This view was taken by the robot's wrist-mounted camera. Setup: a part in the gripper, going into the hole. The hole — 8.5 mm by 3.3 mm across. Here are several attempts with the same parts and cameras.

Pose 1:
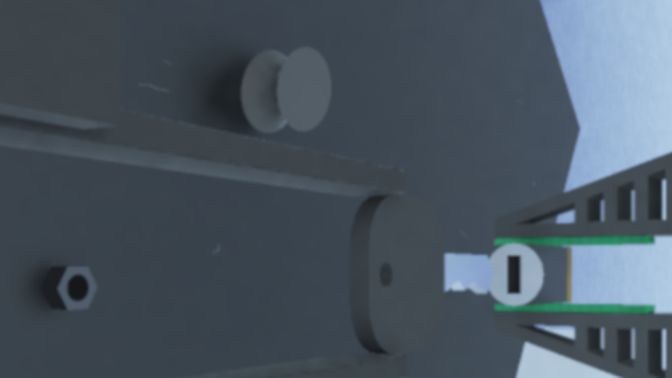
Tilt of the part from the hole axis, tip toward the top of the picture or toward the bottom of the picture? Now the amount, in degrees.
0°
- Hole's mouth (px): (514, 274)
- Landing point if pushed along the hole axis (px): (514, 274)

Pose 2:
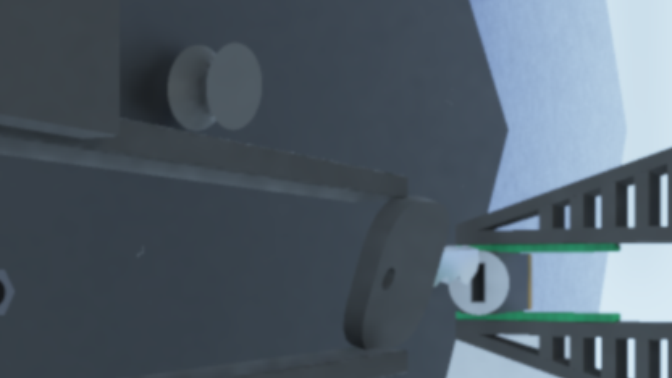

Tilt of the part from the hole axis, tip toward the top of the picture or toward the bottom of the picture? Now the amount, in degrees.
3° up
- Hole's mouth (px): (478, 282)
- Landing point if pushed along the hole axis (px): (482, 265)

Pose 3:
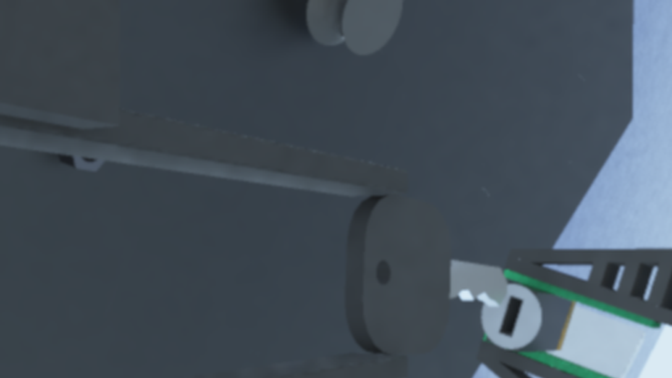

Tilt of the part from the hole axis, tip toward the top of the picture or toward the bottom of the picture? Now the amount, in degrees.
0°
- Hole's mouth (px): (511, 316)
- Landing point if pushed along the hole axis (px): (518, 290)

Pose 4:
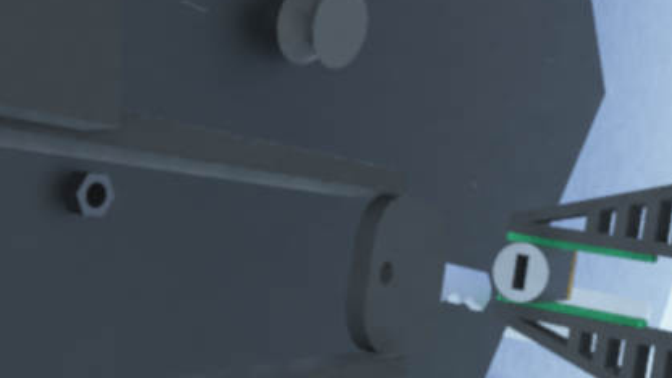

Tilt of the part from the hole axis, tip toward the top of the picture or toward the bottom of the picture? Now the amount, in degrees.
5° down
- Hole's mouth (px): (520, 272)
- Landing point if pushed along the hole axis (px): (529, 290)

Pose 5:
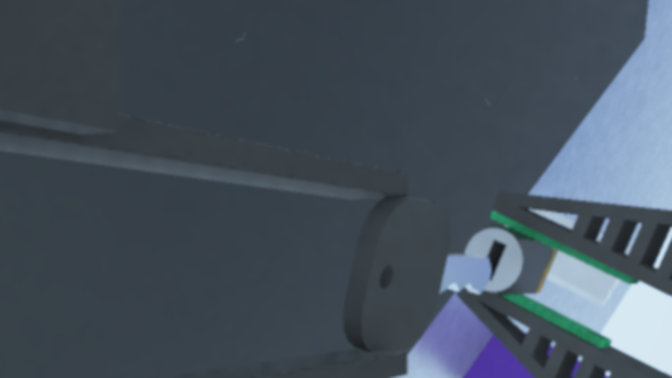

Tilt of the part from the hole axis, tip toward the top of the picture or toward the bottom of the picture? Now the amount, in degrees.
0°
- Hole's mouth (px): (493, 259)
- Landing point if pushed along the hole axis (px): (503, 274)

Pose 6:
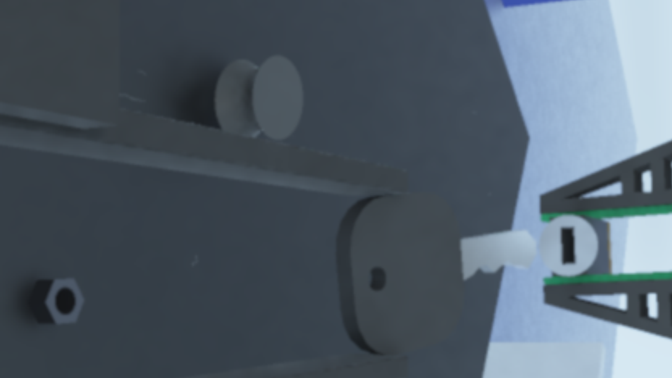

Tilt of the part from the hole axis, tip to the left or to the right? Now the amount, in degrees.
19° right
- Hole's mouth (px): (568, 245)
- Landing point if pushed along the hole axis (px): (566, 251)

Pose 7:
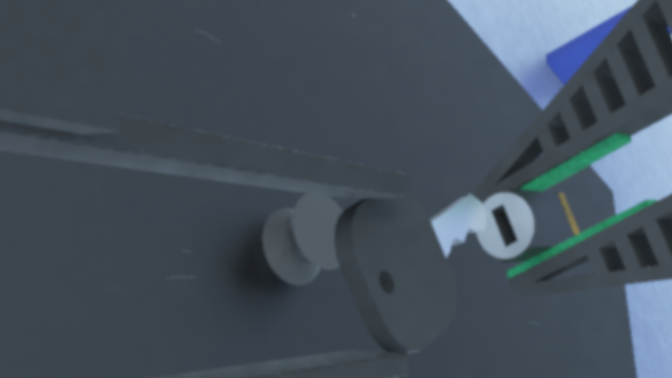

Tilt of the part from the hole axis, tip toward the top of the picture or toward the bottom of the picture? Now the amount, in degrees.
17° up
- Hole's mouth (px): (504, 225)
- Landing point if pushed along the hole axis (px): (494, 210)

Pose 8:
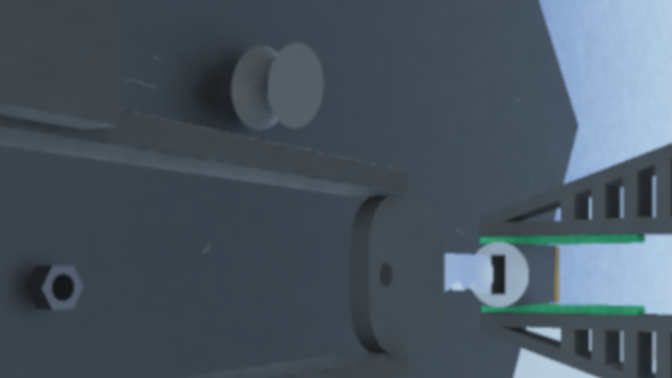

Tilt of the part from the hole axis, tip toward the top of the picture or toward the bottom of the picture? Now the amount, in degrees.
0°
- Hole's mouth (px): (498, 274)
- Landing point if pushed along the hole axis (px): (499, 274)
